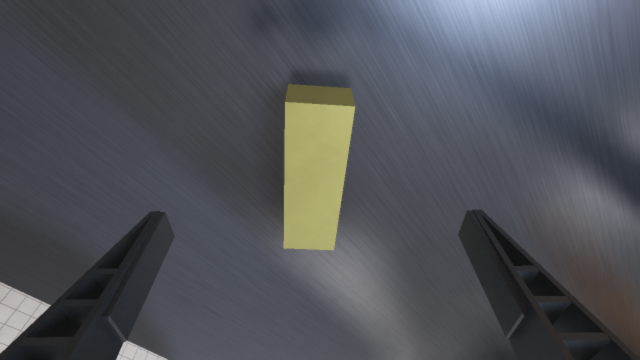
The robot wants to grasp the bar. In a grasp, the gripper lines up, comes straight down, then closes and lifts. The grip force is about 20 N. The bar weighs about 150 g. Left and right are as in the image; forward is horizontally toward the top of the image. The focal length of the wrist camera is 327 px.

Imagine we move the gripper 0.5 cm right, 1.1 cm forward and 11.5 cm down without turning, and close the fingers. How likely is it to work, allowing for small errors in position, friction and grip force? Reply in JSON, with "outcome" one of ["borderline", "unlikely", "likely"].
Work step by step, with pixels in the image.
Open fingertips: [240, 77] and [408, 77]
Their height above the table: 1.8 cm
Way in: clear.
Between the pads: nothing. They close 0.5 cm to the side of it.
Answer: {"outcome": "unlikely"}

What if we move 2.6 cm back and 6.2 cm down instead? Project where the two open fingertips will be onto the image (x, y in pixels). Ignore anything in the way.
[223, 177] and [409, 177]

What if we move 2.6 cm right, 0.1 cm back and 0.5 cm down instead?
[246, 216] and [524, 214]

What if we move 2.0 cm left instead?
[114, 224] and [406, 222]
